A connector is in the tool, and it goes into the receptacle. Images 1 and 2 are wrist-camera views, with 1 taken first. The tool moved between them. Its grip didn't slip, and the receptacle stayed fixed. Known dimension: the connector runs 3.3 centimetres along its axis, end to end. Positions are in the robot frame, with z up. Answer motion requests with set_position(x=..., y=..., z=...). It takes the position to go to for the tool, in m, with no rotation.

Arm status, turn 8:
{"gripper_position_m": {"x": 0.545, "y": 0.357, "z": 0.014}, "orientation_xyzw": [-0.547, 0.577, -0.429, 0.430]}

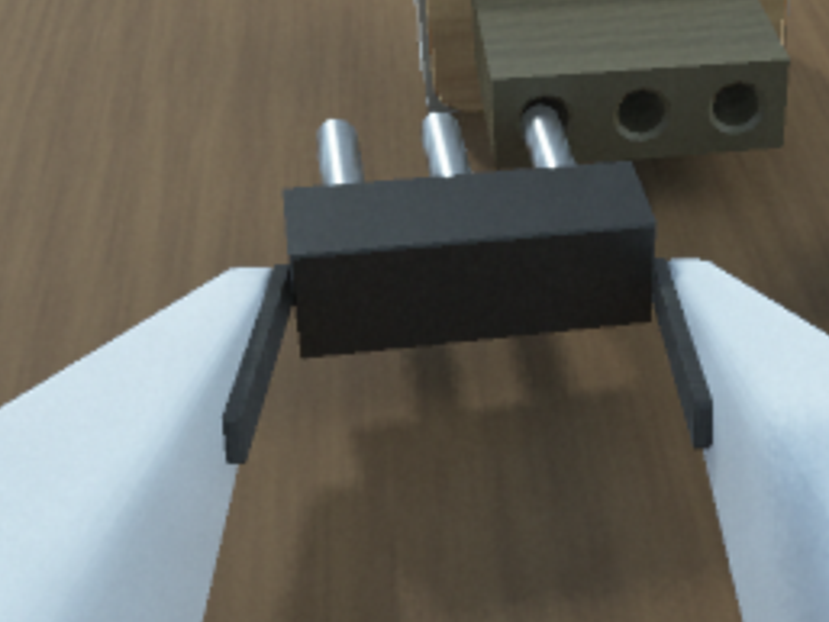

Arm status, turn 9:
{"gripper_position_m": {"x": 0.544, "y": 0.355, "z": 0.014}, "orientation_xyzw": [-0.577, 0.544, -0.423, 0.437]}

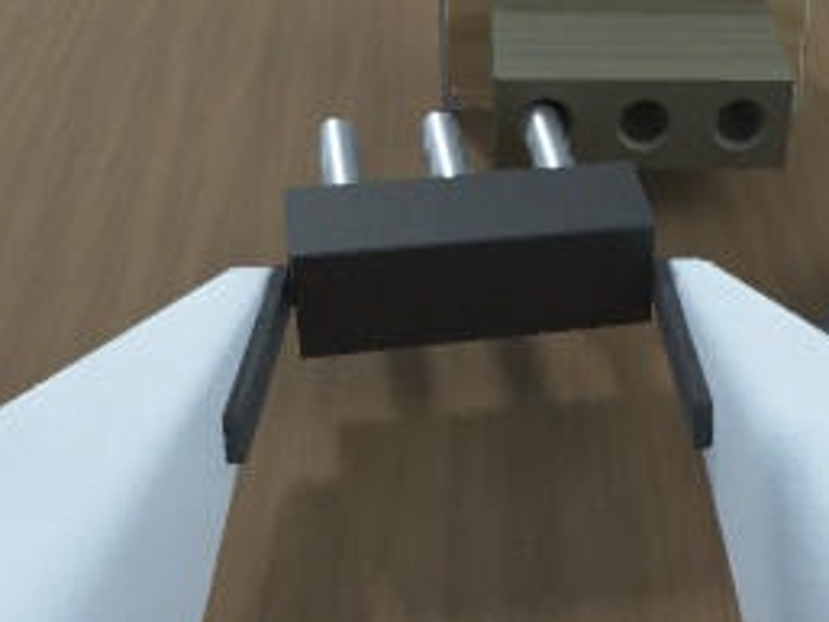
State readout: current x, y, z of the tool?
{"x": 0.544, "y": 0.355, "z": 0.014}
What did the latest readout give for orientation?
[-0.577, 0.544, -0.423, 0.437]
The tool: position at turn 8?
{"x": 0.545, "y": 0.357, "z": 0.014}
